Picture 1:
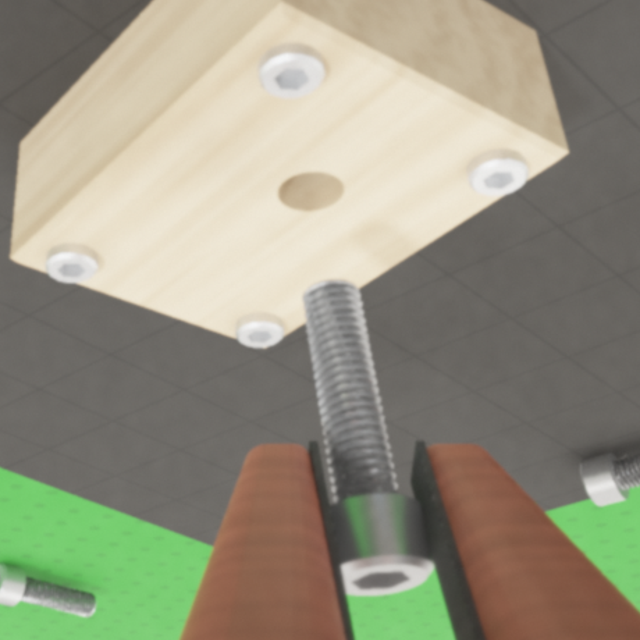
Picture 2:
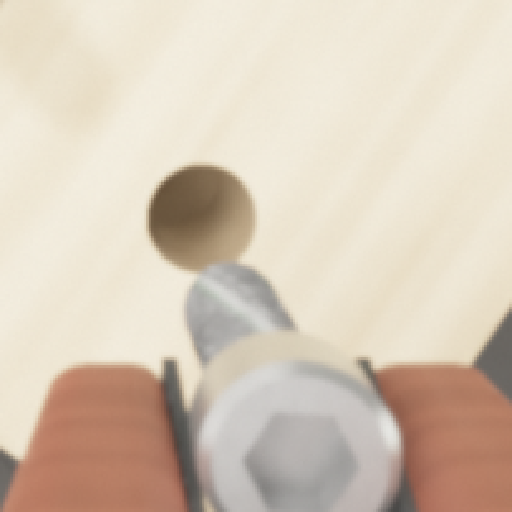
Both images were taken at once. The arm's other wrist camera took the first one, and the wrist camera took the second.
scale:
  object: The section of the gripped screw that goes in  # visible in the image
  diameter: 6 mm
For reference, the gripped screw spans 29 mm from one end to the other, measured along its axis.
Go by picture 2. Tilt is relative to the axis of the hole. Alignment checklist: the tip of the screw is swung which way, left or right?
right

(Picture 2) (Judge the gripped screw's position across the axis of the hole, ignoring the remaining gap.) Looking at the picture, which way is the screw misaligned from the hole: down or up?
Down

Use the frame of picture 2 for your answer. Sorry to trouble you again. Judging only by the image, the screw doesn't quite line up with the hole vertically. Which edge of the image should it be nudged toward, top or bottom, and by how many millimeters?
Top, 2.5 mm
